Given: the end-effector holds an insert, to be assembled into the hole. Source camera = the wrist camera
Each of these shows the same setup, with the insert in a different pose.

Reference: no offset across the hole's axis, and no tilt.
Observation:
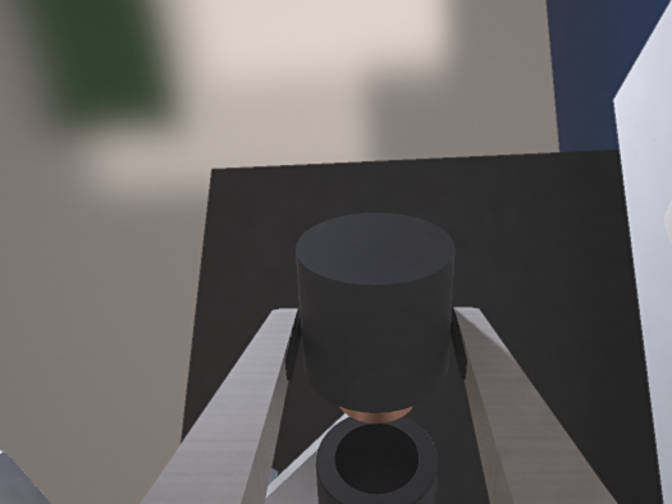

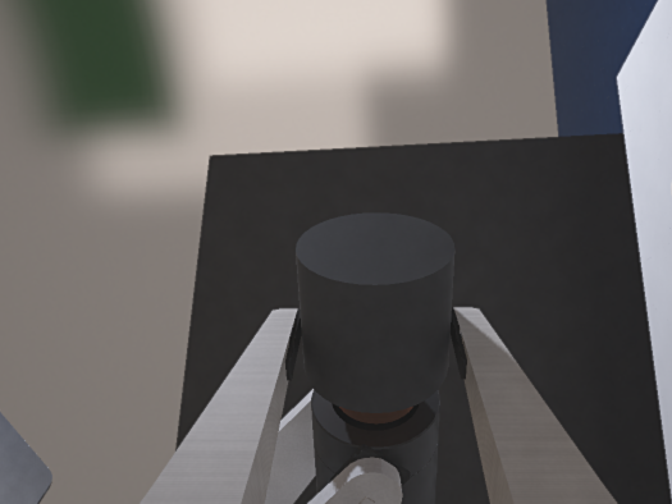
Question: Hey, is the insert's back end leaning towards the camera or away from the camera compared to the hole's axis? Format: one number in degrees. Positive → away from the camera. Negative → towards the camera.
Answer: 0

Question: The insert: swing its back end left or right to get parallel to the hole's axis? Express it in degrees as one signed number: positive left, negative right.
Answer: 0

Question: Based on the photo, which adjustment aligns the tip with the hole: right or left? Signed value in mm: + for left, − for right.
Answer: 0.3

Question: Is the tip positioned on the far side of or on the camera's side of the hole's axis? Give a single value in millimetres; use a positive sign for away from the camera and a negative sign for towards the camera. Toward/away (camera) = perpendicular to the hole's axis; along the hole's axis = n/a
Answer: -0.4
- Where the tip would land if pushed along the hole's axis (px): (376, 396)

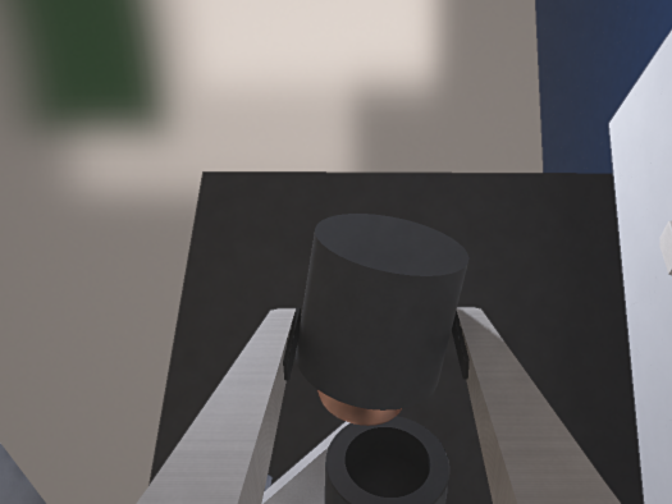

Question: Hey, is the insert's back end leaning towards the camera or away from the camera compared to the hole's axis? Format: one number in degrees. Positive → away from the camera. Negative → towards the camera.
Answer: 4

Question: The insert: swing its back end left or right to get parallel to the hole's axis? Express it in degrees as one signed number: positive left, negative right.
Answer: 7

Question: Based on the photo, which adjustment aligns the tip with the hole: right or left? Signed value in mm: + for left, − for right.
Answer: -9.4

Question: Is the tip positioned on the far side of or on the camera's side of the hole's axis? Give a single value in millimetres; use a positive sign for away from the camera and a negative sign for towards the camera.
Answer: -0.9
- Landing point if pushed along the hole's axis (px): (357, 459)

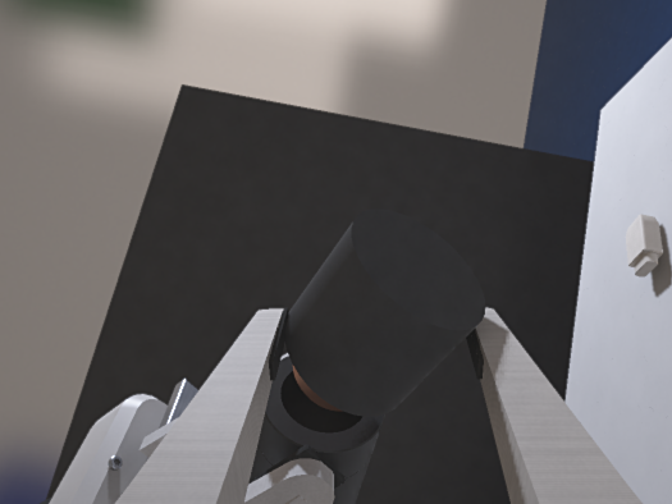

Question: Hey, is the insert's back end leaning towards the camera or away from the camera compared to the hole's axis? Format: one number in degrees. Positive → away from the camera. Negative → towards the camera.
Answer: -3

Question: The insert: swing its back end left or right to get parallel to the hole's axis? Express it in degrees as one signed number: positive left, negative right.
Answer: 19

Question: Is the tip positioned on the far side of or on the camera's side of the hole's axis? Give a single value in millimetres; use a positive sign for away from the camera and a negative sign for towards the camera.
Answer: 2.1
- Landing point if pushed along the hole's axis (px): (324, 389)

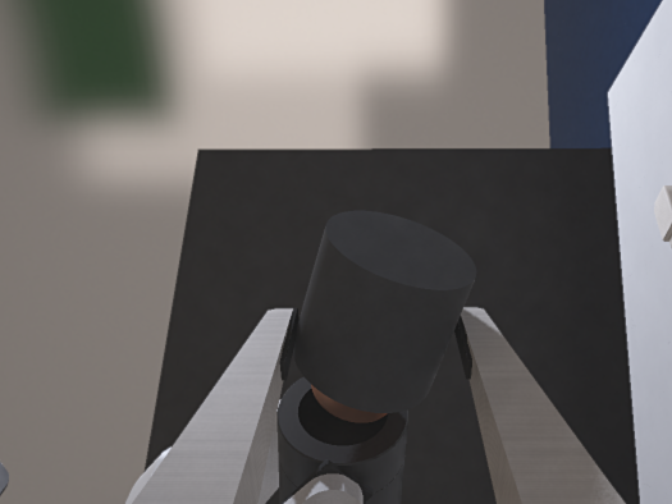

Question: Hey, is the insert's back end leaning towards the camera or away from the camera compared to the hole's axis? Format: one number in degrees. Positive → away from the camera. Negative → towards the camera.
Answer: 1

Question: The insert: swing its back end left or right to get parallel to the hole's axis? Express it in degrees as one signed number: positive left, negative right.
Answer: 14

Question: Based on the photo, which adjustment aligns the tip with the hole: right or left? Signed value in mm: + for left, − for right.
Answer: 2.3

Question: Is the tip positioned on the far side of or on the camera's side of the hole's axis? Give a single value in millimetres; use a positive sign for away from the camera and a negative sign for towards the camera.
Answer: 2.1
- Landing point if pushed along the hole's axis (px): (351, 403)

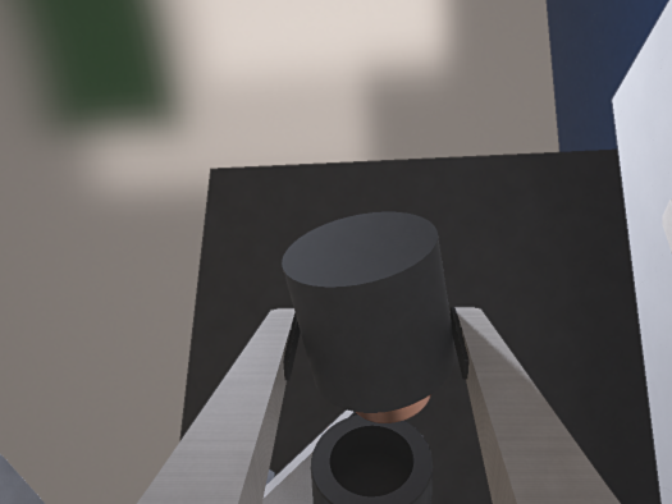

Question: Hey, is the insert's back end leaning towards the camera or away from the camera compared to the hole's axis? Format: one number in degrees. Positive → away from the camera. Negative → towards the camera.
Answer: 1

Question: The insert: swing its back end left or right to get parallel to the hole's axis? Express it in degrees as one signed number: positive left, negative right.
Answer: -10

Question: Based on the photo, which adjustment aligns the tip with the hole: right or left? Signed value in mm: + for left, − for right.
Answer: 6.0

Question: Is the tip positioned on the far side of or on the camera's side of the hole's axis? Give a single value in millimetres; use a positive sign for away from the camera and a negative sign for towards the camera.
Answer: 0.2
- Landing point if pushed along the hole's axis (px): (390, 458)

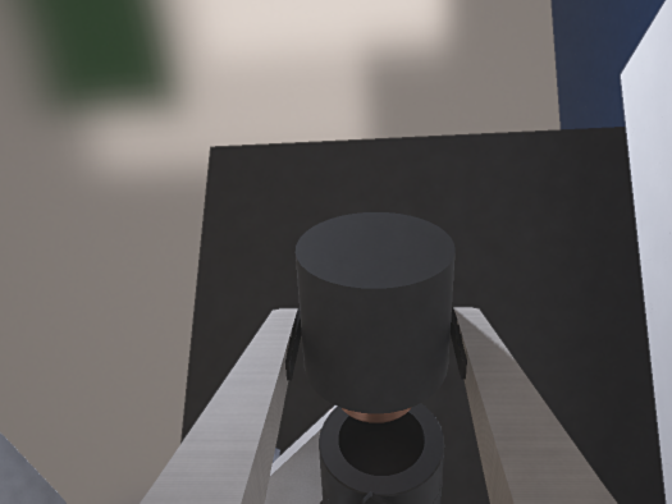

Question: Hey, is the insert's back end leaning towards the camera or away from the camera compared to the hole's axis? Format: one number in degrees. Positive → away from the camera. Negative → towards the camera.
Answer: 1

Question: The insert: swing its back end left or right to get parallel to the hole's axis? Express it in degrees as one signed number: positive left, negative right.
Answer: 0

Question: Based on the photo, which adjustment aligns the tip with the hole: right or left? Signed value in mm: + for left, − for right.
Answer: -1.5

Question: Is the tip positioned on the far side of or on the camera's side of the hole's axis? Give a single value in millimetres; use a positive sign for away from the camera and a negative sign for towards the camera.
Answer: 2.4
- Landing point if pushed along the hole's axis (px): (376, 430)

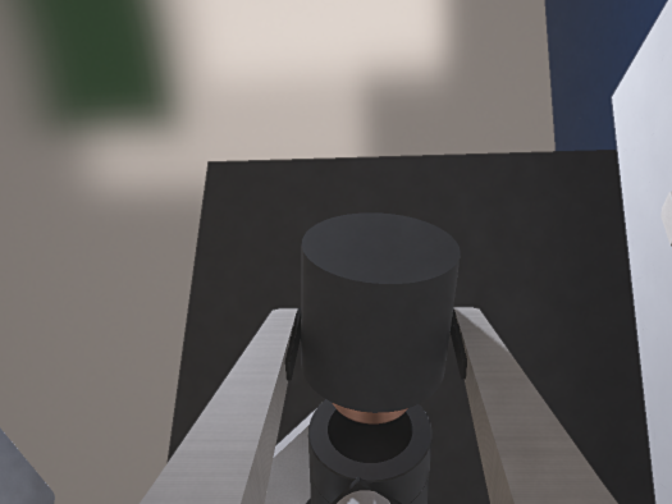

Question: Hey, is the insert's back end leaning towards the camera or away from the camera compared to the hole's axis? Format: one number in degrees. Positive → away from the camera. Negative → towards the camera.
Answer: 0

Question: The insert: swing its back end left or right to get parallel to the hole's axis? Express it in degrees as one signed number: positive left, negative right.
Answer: 2

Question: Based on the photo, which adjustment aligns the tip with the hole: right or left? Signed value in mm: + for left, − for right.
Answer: 0.1

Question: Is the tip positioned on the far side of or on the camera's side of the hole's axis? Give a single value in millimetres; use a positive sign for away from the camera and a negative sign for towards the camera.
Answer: -2.0
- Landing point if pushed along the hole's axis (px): (370, 432)
